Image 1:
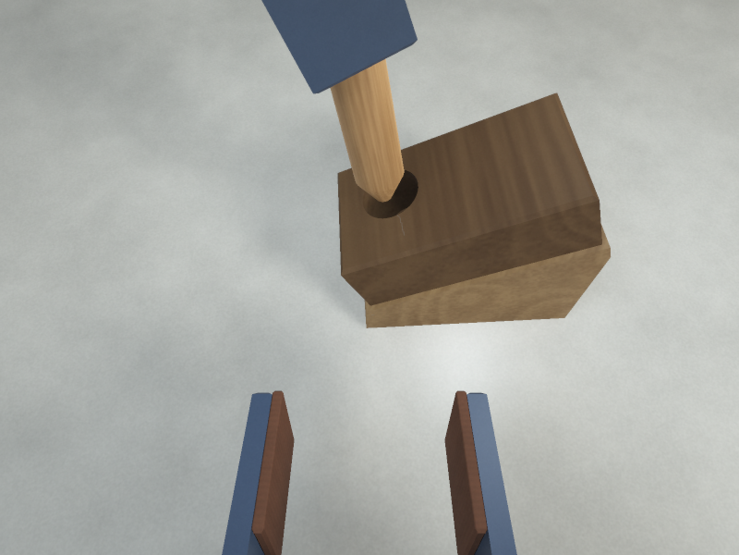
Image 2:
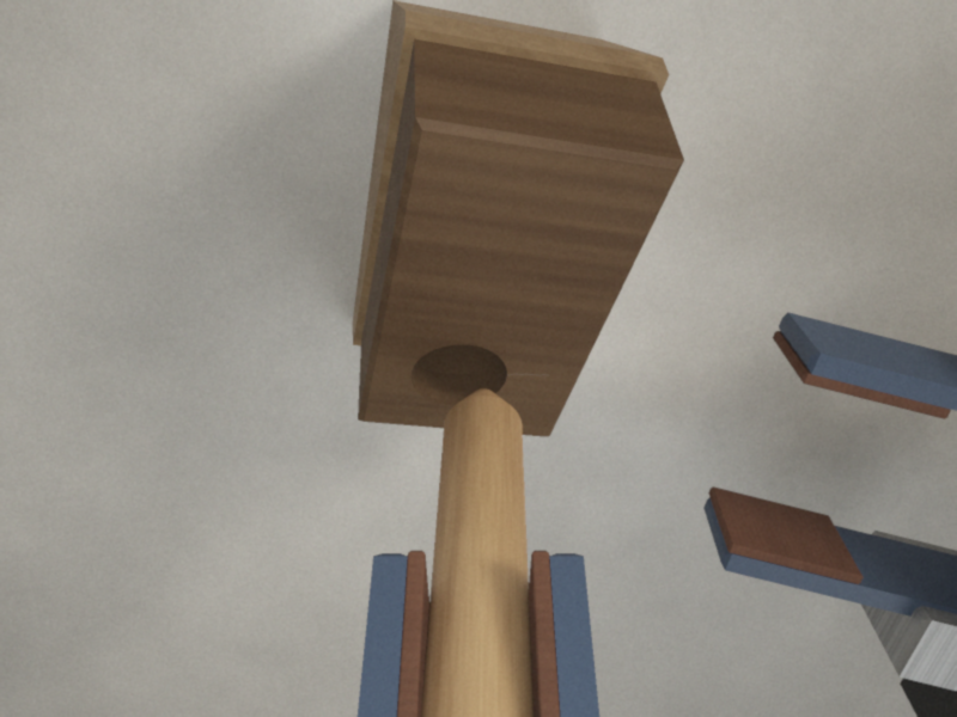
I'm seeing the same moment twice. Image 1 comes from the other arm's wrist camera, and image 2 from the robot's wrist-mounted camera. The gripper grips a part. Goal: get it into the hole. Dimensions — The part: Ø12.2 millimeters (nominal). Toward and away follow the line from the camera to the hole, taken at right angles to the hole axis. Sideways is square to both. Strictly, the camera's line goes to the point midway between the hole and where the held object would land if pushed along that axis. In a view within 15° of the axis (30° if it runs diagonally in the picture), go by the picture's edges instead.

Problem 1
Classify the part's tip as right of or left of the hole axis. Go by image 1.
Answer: Left

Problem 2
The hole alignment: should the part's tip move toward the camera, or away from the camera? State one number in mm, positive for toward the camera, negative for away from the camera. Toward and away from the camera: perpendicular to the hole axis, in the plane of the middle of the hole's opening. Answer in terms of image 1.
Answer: -3.6

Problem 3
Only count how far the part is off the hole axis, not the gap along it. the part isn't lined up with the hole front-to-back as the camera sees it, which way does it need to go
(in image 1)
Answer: back, away from the camera

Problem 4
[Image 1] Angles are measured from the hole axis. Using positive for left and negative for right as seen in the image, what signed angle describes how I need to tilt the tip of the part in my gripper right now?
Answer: -15°

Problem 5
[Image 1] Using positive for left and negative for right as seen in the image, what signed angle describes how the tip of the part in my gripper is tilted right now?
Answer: 15°

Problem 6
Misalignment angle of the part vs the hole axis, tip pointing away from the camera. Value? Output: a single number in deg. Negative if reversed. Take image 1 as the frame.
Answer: -2
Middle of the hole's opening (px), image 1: (389, 193)
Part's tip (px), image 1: (384, 196)
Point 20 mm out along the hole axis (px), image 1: (358, 142)
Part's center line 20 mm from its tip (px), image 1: (369, 130)
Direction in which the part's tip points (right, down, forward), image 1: [0.18, 0.61, 0.77]
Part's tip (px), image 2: (483, 399)
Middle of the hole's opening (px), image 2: (459, 376)
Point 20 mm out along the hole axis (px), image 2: (464, 479)
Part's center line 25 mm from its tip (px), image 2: (481, 507)
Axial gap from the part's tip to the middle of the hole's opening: 4.0 mm
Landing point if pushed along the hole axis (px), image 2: (482, 380)
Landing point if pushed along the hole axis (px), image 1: (389, 205)

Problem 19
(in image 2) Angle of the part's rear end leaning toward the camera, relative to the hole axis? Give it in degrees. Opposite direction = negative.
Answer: 15
